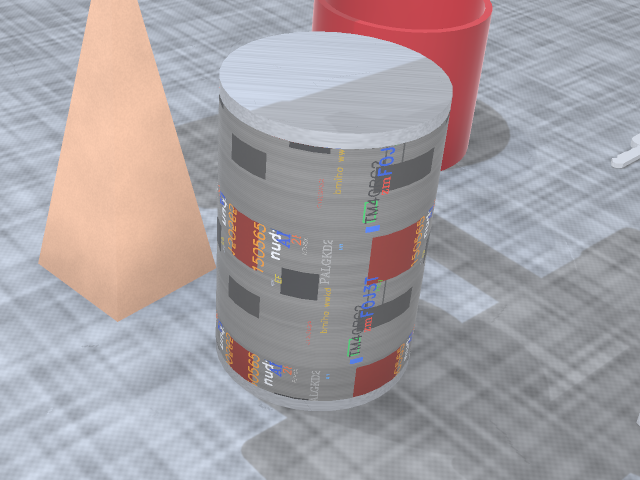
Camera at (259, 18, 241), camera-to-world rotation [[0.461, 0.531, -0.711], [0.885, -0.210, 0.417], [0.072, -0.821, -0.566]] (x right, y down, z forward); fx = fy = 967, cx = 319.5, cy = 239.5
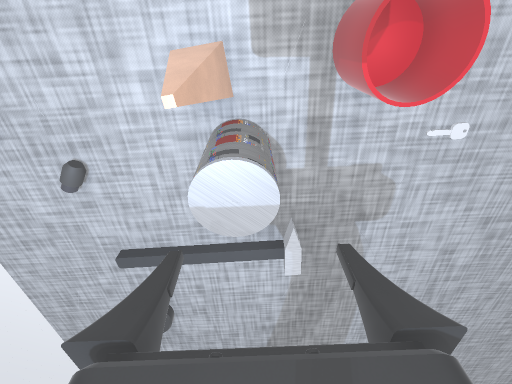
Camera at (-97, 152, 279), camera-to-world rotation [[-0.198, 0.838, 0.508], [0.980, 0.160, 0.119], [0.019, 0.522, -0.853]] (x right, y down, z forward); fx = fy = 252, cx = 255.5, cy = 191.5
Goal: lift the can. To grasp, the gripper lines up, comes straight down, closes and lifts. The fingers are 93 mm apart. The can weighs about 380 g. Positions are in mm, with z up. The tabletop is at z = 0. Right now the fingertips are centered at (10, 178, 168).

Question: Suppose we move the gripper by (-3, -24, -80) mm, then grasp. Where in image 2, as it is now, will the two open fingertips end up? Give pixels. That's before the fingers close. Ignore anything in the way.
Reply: (175, 180) and (283, 175)

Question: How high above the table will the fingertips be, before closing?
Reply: 88 mm

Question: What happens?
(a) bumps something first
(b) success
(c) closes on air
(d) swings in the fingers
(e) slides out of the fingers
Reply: b

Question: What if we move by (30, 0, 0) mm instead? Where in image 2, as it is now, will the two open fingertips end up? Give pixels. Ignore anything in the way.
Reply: (180, 286) and (320, 280)

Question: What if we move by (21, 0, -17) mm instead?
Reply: (187, 256) and (318, 251)

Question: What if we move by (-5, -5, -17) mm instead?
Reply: (181, 229) and (324, 222)

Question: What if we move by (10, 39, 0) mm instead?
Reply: (243, 273) and (387, 267)
